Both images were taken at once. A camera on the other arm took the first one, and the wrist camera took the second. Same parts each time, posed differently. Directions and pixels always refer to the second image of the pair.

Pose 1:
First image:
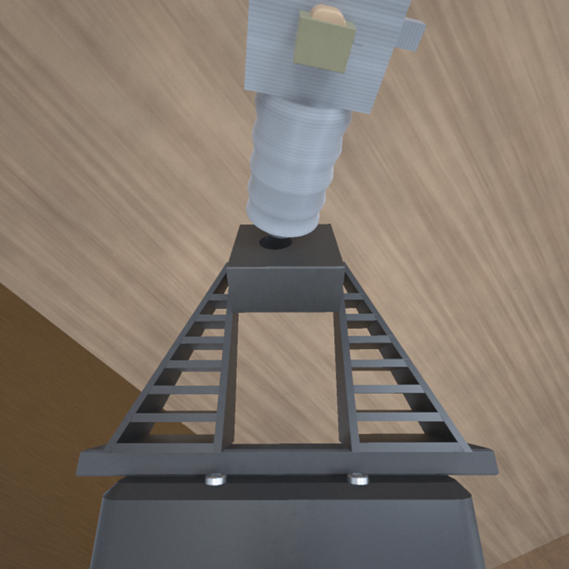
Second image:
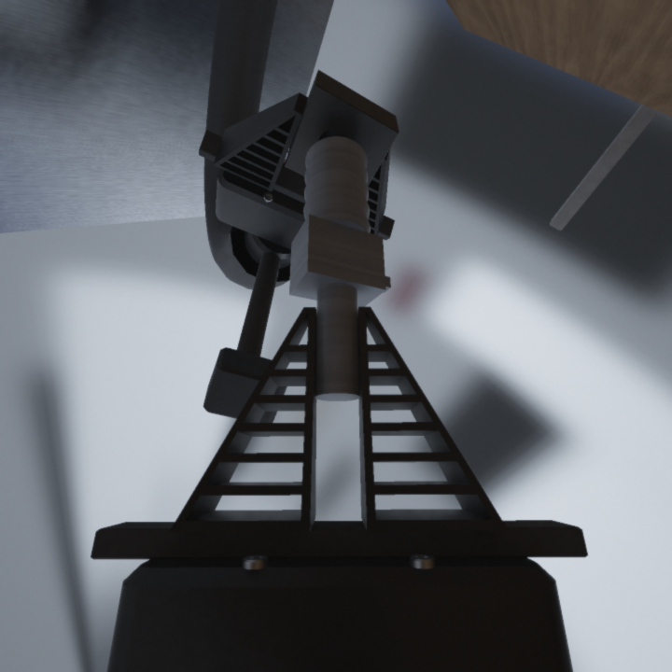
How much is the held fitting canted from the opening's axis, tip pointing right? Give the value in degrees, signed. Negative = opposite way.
-3.7
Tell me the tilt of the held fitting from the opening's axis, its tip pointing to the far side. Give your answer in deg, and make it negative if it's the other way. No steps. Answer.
-18.4
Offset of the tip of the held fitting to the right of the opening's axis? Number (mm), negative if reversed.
2

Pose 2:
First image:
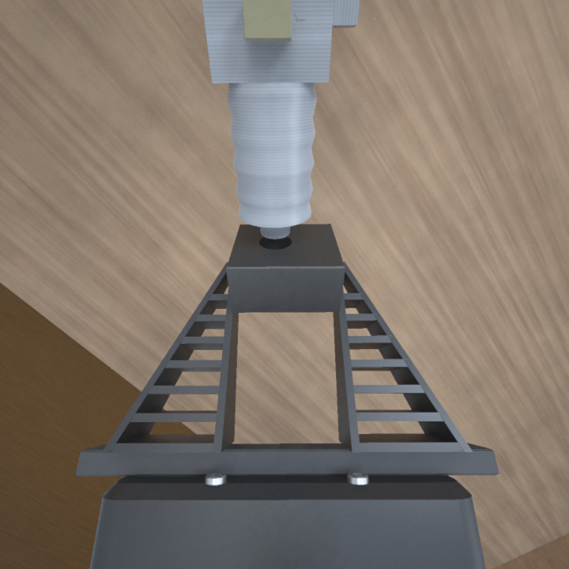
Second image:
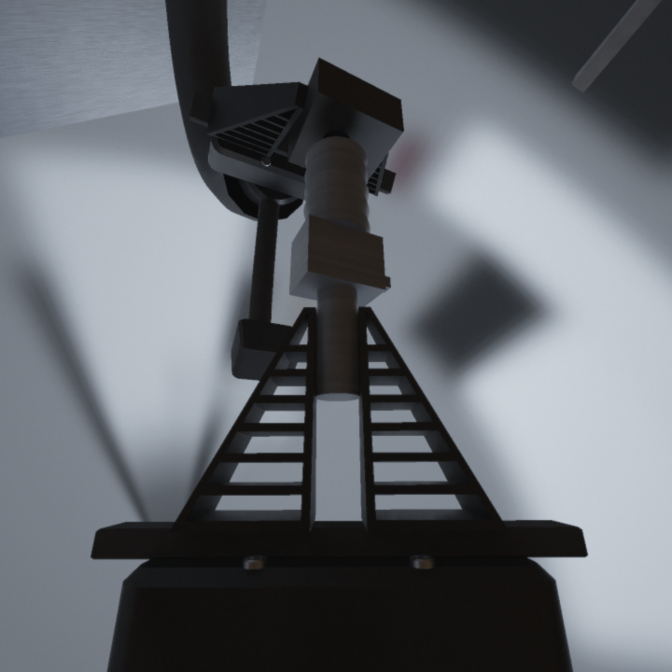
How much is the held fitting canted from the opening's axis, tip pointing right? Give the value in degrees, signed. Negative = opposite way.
0.0
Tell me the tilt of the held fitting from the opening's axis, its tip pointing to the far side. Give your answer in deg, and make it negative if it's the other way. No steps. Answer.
0.0
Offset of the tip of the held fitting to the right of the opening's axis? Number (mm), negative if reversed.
0
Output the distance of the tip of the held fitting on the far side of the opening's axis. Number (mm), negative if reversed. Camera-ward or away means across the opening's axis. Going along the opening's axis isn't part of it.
0

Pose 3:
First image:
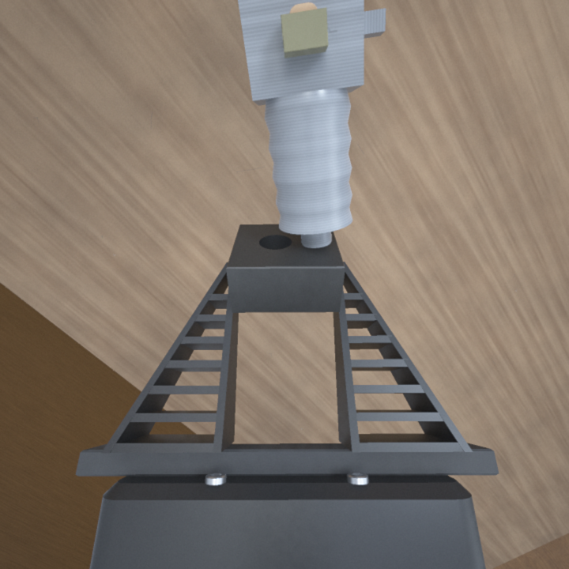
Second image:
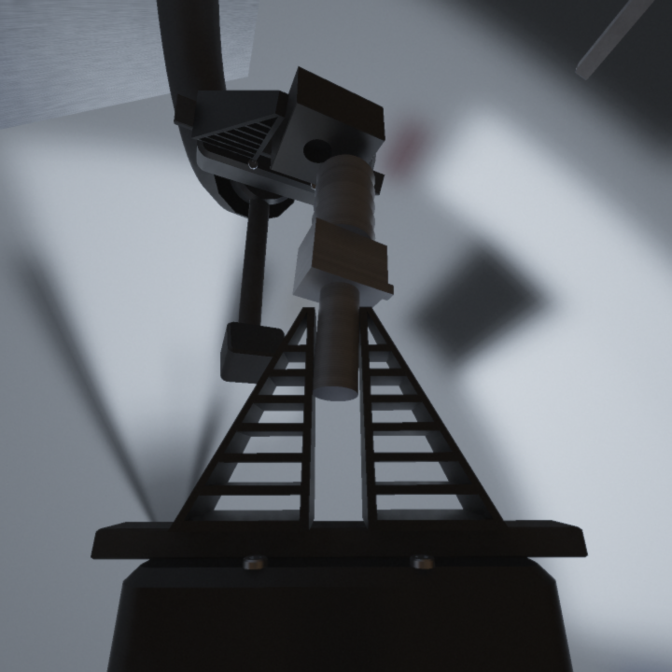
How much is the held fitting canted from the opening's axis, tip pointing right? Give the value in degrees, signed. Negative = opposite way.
3.0
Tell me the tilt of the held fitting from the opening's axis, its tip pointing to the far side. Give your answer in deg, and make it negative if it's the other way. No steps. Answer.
9.1
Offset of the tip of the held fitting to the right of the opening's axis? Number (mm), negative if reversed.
10
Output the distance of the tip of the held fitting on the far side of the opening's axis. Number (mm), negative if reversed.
8

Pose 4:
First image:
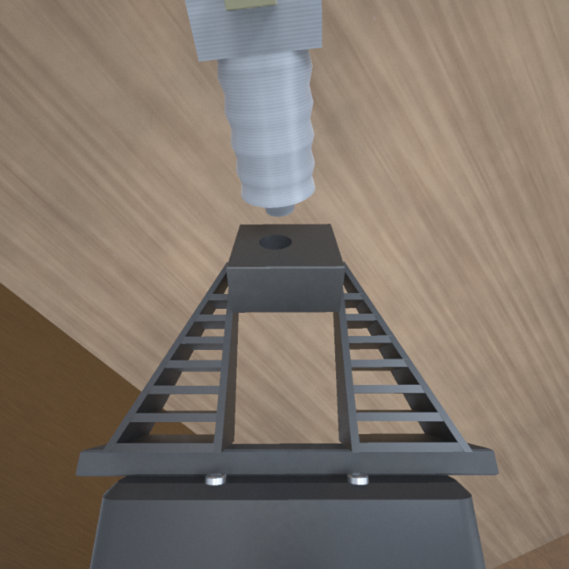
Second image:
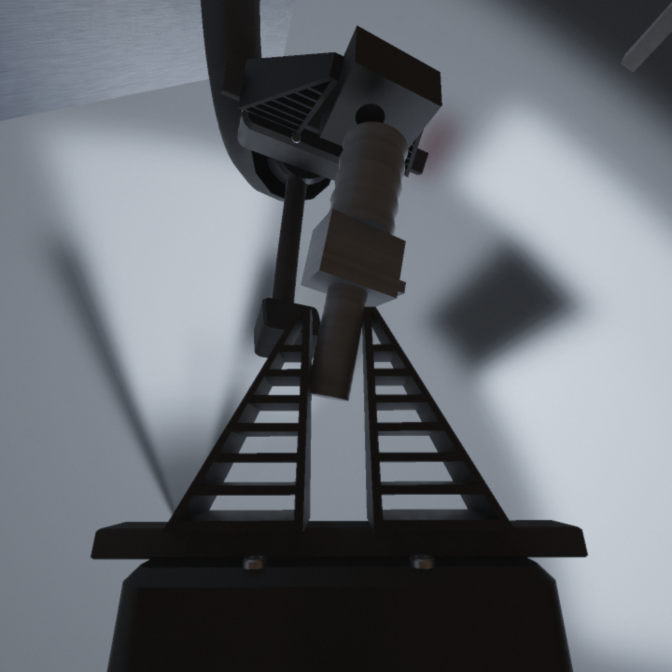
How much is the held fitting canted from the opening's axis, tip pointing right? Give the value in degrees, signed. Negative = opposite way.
7.9
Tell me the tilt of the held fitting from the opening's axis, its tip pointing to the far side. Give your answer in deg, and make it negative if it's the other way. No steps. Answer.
-4.4
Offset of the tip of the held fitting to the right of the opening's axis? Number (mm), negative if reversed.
3
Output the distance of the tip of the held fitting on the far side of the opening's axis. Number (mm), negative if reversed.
-2

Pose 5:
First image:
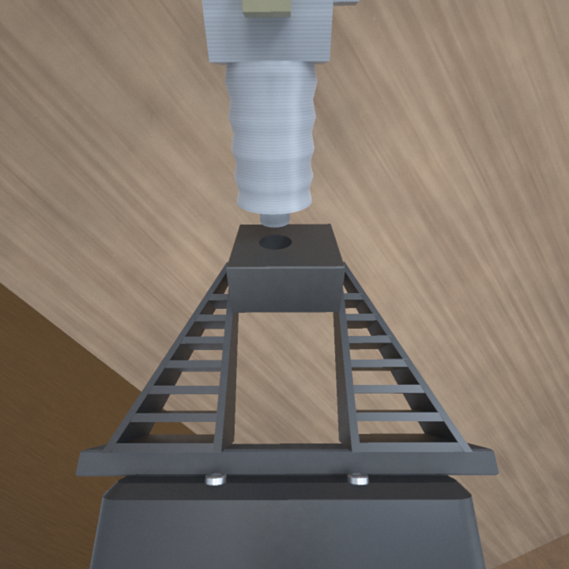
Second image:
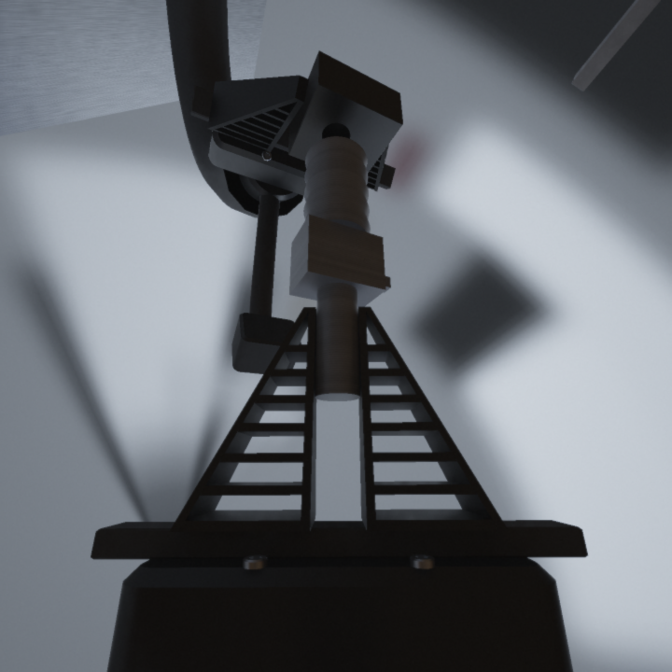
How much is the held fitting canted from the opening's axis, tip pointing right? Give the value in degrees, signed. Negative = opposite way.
0.0
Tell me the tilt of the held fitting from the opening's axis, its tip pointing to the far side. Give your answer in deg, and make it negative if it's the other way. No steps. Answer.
0.0
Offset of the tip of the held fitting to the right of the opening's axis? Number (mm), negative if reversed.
0
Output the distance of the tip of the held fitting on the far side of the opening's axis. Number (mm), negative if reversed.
0
